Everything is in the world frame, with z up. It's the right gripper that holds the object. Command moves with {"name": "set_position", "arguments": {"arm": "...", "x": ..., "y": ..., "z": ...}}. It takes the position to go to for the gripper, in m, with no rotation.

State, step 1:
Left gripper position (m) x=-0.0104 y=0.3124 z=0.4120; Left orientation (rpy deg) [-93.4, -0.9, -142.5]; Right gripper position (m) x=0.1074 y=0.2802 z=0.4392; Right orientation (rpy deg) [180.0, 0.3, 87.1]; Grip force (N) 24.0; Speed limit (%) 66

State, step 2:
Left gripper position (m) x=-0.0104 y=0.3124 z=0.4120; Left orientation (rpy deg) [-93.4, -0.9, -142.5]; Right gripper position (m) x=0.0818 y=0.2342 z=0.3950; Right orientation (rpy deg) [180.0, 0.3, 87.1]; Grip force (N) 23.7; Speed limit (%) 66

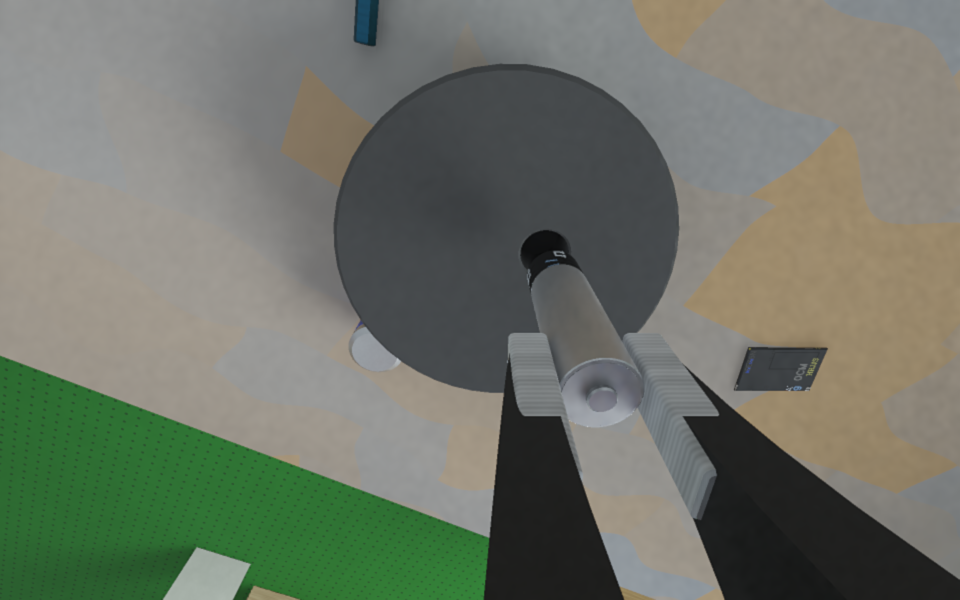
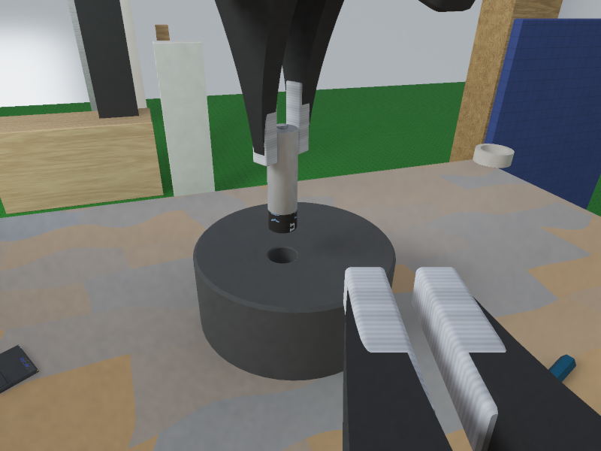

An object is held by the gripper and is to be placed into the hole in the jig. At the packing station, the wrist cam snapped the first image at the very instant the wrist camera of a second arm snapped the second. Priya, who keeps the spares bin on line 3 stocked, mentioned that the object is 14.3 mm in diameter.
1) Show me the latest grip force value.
23.7 N

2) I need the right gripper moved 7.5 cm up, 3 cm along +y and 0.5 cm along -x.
{"name": "set_position", "arguments": {"arm": "right", "x": 0.0768, "y": 0.2642, "z": 0.4700}}
